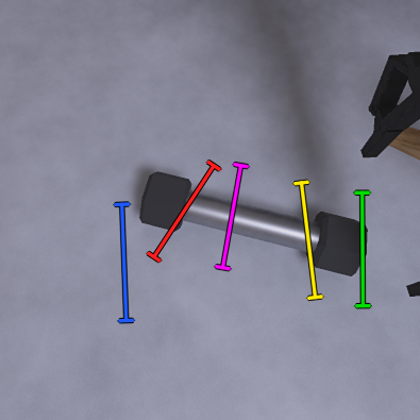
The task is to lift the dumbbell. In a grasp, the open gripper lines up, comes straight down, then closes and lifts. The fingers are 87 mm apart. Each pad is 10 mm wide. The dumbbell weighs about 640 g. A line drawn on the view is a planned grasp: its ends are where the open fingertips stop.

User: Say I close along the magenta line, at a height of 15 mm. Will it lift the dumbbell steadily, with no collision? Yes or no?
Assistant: Yes
